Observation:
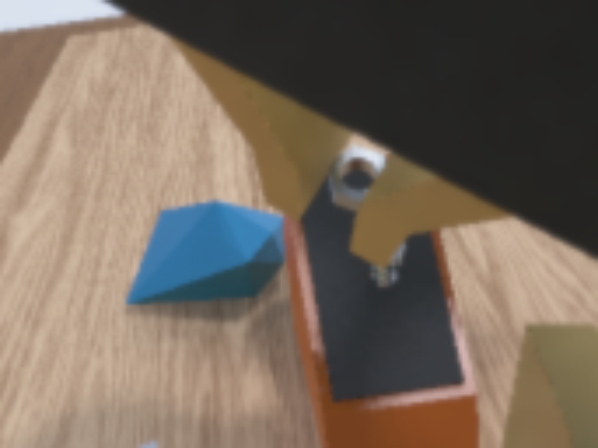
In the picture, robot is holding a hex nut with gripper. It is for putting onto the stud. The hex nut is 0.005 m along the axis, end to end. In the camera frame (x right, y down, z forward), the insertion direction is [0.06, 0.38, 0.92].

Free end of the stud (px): [391, 246]
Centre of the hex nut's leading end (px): [357, 185]
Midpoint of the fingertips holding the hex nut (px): [354, 186]
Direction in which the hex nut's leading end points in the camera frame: [0.08, 0.38, 0.92]
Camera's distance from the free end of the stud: 21.6 cm
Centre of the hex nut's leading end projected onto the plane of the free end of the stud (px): [346, 261]
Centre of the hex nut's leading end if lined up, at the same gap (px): [411, 168]
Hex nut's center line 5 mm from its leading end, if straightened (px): [359, 173]

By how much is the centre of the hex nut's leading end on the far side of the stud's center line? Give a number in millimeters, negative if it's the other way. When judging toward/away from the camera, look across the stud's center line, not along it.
-5.4

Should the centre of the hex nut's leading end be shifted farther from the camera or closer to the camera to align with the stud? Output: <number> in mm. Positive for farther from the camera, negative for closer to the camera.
5.4

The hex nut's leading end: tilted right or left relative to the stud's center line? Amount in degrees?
Can't tell exactly from this view: somewhere between 5.0° left and 29.0° right. A closer look or another angle would help.
